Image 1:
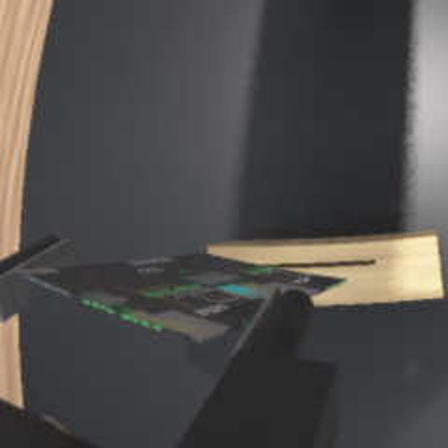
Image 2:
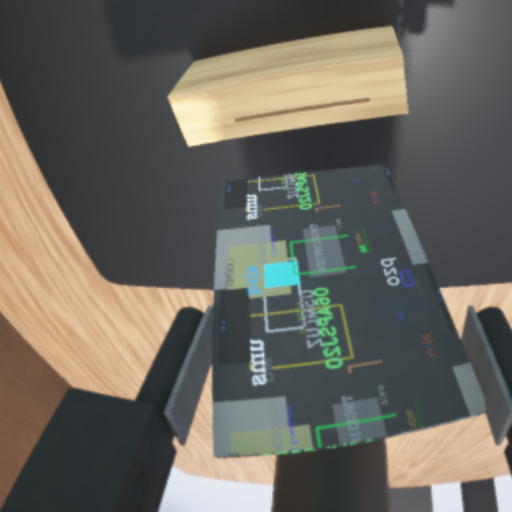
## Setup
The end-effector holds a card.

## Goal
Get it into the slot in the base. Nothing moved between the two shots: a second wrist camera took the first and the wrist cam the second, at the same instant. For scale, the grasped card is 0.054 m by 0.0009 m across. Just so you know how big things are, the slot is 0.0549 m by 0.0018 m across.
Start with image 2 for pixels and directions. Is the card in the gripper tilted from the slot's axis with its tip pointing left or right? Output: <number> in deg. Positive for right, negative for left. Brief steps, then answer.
Tip at (304,173)
50 mm back along its center line: (326,297)
If it were straight, that would be at (290,302)
The difference has a component of 35.4 px right
At about 4.23 px/mm, that's 35.4 / 4.23 = 8.4 mm
Its back end leans asin(8.4 / 50) = 10° that way, so its tip points left
Answer: -10

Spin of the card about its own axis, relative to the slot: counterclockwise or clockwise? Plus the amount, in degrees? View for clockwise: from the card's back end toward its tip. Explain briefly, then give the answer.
Across its tip, its midline runs from (225,181) to (381,165)
Matched to the slot, that would run from (229,191) to (380,155)
So it's rolled about 9° clockwise
Answer: 9° clockwise

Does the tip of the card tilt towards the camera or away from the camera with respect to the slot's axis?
away

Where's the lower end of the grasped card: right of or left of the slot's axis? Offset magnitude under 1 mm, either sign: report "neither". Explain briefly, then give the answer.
Tip at (304,173), slot at (300,110)
Gap along the axis ≈ 37.1 mm
Pushed straight in, it lands at (311,116)
Its miss has a component of 11.6 px right
Scale that way ≈ 2.53 px/mm
Offset = 11.6 / 2.53 = 4.6 mm
Answer: right
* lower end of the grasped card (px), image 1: (271,267)
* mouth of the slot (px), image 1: (306,265)
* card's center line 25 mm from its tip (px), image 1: (234,276)
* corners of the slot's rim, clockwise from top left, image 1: (242,264), (373,259), (373,264), (242,268)
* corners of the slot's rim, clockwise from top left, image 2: (235,118), (368,98), (368,102), (236,122)
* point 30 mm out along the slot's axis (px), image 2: (292,154)
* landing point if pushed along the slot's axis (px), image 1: (296,257)

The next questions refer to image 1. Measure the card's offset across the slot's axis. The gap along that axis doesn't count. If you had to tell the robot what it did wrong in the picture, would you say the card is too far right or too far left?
I'd say it's too far left.

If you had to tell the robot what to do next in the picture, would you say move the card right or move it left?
I'd say move it right.
